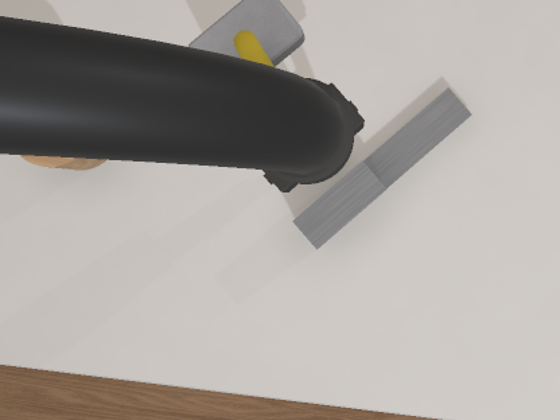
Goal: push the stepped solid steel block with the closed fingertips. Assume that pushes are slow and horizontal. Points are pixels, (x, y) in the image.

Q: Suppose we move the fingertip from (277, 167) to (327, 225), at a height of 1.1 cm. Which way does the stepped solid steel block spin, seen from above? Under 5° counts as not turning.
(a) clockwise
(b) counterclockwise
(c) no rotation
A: b
